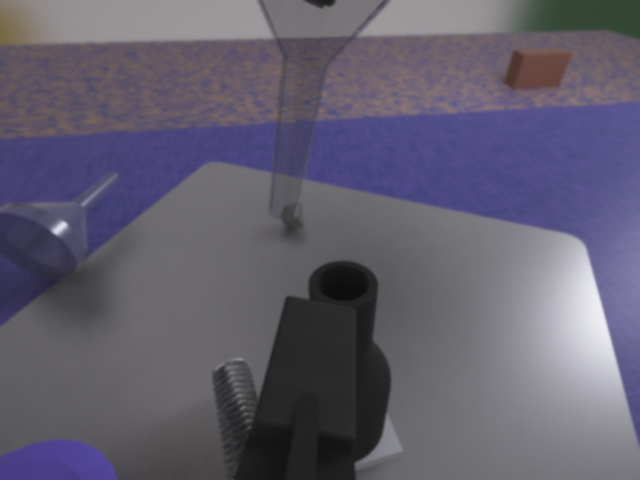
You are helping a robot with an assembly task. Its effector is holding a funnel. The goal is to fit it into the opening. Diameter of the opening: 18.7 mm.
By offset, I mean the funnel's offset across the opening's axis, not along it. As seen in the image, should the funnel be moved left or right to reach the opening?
Right
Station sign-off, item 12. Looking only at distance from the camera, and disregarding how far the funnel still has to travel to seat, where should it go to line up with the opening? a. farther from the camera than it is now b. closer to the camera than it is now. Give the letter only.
b
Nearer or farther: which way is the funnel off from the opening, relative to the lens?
Farther
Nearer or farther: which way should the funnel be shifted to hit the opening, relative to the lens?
Nearer
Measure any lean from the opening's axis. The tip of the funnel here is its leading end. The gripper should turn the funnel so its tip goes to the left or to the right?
So the tip goes to the right.
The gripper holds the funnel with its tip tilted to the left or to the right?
The tip is tilted to the left.
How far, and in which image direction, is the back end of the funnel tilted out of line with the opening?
12° to the right
